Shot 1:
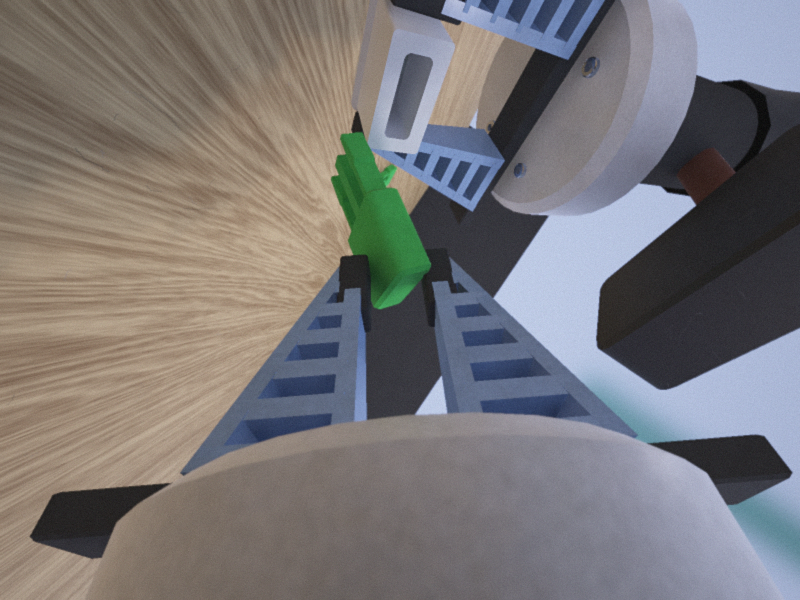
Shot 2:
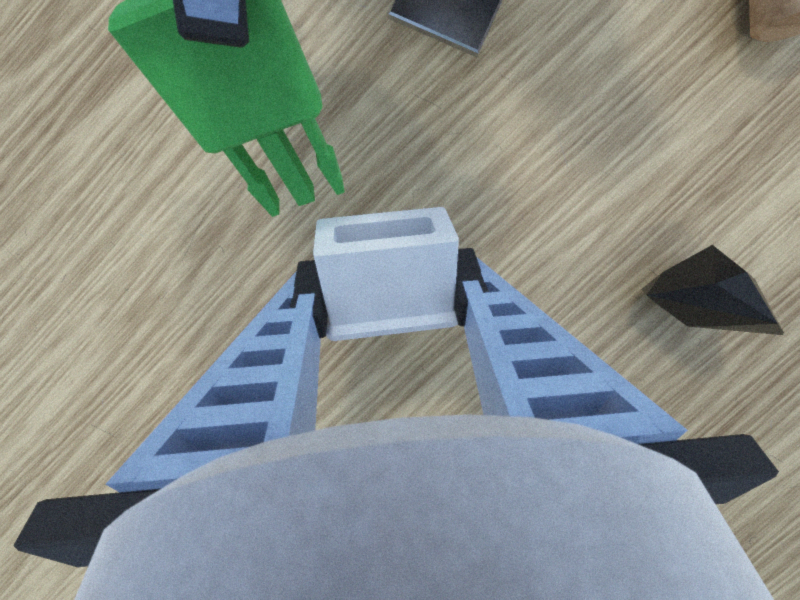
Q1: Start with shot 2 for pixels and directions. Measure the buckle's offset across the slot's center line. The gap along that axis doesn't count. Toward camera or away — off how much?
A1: 14.3 mm away from the camera.

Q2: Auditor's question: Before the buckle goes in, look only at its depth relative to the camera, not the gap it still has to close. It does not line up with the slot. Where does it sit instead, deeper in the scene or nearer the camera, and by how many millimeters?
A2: Deeper in the scene, 14.3 mm

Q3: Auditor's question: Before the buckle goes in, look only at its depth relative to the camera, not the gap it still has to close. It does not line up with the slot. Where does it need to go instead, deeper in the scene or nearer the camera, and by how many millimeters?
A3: Nearer the camera, 14.3 mm

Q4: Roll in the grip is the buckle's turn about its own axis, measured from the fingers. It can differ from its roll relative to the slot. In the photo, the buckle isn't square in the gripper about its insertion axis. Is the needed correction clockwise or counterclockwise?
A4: Counterclockwise

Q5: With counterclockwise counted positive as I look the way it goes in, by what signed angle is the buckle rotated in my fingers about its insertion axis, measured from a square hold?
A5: -20°

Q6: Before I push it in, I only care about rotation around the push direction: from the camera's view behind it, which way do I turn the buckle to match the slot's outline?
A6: Clockwise

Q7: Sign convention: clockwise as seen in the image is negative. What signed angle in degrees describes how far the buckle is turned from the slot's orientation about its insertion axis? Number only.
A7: 2

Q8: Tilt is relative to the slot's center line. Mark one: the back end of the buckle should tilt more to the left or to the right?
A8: right

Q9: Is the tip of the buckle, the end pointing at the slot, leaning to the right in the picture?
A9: Yes

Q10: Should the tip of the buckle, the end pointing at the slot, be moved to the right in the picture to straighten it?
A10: No

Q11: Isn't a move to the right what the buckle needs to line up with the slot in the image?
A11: Yes

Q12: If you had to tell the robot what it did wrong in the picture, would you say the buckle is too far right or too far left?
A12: I'd say it's too far left.

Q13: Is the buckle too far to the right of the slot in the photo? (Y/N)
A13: N

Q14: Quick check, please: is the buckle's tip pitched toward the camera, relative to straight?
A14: No

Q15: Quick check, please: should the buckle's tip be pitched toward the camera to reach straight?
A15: Yes

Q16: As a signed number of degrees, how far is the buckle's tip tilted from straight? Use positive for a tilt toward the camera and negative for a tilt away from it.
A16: -15°
